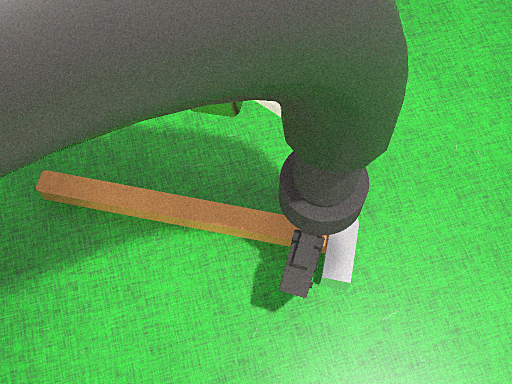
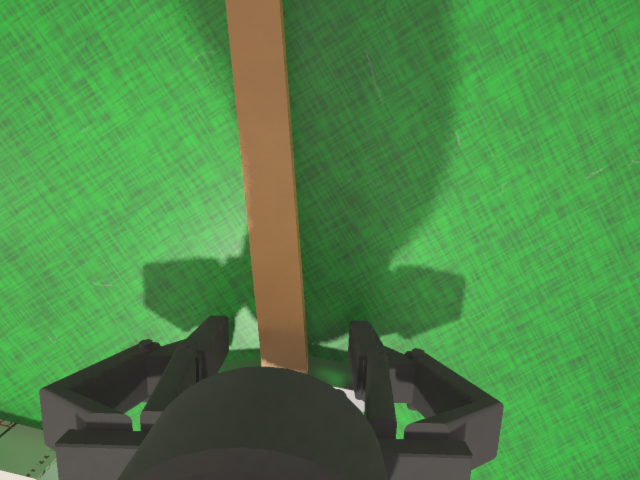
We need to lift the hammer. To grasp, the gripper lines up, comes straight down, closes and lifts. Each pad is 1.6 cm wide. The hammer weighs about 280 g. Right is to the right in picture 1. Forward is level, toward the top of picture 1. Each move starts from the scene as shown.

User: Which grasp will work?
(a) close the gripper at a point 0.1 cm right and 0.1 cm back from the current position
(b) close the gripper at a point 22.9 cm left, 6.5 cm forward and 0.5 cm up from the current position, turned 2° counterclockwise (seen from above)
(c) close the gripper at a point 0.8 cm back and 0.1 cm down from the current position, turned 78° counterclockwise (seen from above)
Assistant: (a)

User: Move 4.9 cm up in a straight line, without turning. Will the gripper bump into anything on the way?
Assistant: No

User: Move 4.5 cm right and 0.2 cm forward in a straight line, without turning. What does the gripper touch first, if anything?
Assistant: The hammer

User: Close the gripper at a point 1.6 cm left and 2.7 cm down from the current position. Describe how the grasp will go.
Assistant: A finger hits the table on the way in.

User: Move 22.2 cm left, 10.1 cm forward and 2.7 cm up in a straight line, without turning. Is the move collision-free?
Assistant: No

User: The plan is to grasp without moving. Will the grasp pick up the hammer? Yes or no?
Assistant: Yes

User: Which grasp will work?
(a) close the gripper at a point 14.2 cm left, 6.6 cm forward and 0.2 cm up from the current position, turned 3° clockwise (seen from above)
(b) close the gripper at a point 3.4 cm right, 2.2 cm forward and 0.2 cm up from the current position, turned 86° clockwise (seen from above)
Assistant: (b)

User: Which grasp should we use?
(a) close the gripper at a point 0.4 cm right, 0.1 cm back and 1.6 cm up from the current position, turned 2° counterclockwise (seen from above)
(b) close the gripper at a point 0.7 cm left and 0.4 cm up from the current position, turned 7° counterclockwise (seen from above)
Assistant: (b)

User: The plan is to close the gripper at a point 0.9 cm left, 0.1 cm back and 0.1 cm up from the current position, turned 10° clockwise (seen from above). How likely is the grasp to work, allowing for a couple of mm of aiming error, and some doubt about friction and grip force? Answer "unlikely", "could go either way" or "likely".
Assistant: likely
